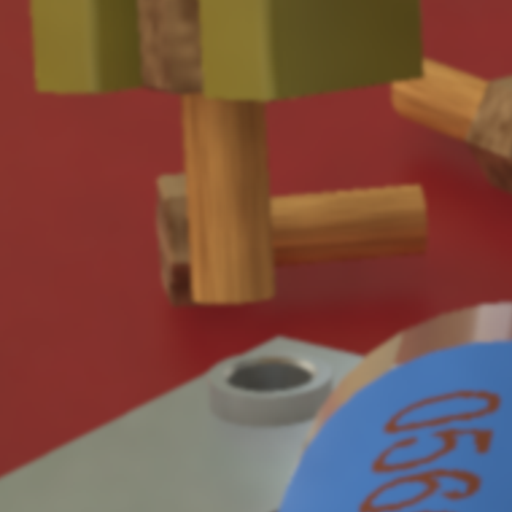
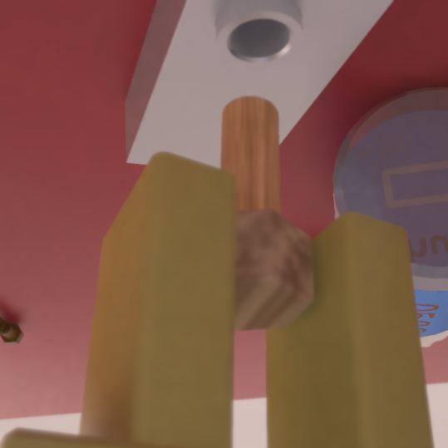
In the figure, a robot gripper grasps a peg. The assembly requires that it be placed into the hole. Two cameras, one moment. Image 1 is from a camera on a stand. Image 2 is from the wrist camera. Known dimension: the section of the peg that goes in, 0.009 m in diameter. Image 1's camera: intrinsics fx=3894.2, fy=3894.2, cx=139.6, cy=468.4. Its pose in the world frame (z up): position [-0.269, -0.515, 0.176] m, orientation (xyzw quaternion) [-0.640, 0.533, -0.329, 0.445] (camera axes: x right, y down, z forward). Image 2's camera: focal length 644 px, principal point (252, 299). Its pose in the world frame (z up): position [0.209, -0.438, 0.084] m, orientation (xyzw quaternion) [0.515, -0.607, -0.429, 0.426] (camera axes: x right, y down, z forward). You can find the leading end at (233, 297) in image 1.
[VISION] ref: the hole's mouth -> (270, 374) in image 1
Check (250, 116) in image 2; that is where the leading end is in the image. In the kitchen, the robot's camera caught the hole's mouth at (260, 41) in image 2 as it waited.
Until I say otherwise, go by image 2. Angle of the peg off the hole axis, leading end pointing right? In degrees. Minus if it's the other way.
+4
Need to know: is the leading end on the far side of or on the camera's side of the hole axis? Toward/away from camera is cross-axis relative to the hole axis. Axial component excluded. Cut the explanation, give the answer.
far side
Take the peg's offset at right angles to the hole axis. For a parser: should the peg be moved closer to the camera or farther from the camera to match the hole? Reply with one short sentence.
It should be moved closer to the camera.
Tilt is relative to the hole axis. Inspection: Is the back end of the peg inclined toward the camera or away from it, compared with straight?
The back end is inclined 11° toward the camera.
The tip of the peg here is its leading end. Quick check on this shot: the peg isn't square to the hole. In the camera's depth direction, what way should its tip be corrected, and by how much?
Toward the camera, 11°
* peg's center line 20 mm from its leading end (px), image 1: (223, 112)
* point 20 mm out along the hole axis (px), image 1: (262, 202)
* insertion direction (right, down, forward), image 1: [0.05, 0.92, 0.39]
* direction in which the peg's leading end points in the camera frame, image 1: [0.06, 0.98, 0.19]
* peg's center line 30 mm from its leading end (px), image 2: (249, 283)
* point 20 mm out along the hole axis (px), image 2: (270, 156)
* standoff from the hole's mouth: 1.05 cm
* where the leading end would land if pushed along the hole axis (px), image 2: (245, 59)
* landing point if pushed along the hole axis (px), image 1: (238, 386)
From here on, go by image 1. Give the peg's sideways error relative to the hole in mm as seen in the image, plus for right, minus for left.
-3.6 mm
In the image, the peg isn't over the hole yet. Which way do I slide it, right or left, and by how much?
Right, 3.6 mm
